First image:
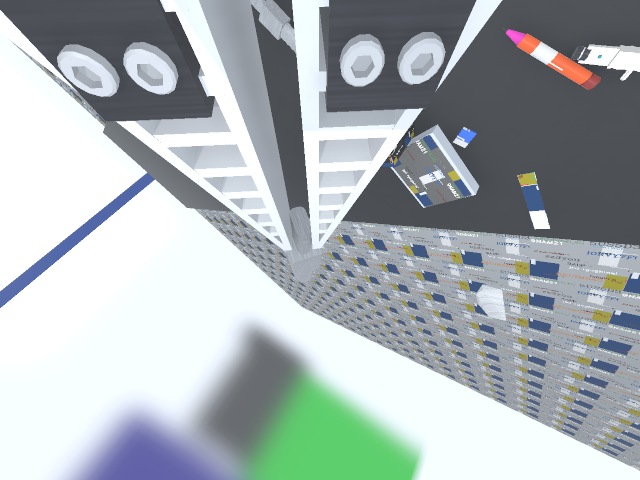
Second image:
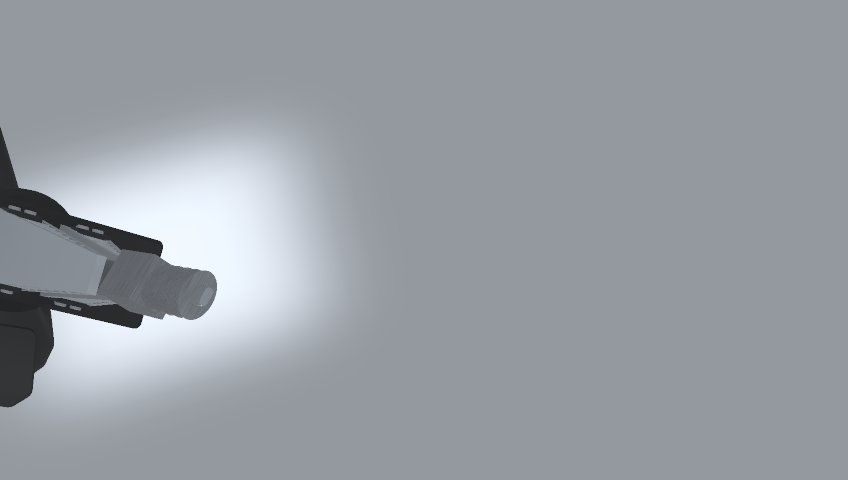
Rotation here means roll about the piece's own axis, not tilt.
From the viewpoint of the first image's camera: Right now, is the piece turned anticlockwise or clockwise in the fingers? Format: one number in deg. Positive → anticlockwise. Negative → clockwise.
17
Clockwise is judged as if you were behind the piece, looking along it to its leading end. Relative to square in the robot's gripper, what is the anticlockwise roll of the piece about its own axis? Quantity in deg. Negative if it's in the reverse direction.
17
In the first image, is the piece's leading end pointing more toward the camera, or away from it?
Away
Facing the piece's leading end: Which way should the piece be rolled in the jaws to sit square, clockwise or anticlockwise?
Anticlockwise
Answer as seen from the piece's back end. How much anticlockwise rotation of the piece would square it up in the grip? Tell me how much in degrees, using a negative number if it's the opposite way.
-17
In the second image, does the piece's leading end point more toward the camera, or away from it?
Toward
